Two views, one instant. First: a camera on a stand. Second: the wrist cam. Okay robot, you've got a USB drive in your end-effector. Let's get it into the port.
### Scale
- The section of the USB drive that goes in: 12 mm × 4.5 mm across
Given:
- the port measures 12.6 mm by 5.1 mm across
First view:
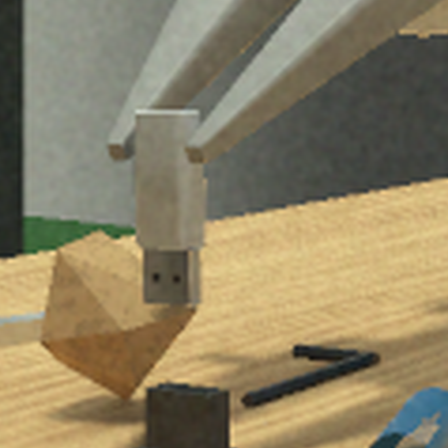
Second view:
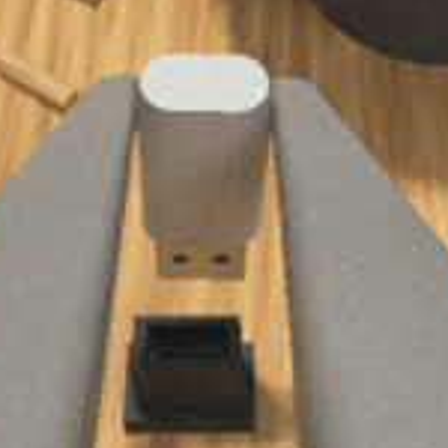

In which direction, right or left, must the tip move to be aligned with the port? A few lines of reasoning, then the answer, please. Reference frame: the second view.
Tip at (201, 265), port at (186, 341)
Gap along the axis ≈ 18.1 mm
Pushed straight in, it lands at (205, 328)
Its miss has a component of 19.5 px right
Scale that way ≈ 6.84 px/mm
Offset = 19.5 / 6.84 = 2.9 mm
Final answer: Left

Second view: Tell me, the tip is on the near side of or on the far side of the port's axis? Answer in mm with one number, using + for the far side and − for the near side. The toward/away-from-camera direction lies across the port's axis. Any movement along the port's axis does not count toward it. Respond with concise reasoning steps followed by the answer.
The second view: tip at (201, 265), port at (186, 341)
The first view: tip at (172, 304), port at (188, 388)
Let g be the gap along the axis, d the offset away from the second view's camera, and s the offset to the right in the second view
s ≈ 2.9 mm
In the second view it looks 9.5 mm out along the axis: 0.44 g + 0.9 d - 0.02 s = 9.5
In the first view it looks 17.7 mm out along the axis: 0.98 g - 0.17 d + 0.09 s = 17.7
Solving: g = 18.1 mm, d = 1.8 mm
Final answer: 1.8

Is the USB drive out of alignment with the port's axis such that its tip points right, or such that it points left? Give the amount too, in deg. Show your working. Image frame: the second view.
Tip at (201, 265)
30 mm back along its center line: (203, 136)
If it were straight, that would be at (193, 136)
The difference has a component of 10.6 px right
At about 8.47 px/mm, that's 10.6 / 8.47 = 1.3 mm
Its tail end leans asin(1.3 / 30) = 2° that way, so its tip points left
Final answer: Left, 2°
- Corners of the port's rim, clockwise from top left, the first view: (156, 387), (170, 383), (219, 390), (206, 394)
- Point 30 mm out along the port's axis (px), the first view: (188, 247)
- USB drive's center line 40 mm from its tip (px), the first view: (167, 114)
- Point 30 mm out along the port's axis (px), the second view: (176, 232)
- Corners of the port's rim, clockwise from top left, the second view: (144, 325), (229, 325), (229, 358), (142, 358)
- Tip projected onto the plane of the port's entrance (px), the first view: (172, 389)

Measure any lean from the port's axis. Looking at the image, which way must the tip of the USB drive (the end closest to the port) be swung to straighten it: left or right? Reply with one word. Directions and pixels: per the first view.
left

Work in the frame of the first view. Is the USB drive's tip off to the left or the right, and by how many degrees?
The right, 2°

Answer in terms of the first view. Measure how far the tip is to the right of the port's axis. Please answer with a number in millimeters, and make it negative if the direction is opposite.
-3.4

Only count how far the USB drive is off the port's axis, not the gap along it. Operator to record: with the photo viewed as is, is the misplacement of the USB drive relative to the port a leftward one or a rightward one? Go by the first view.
Leftward
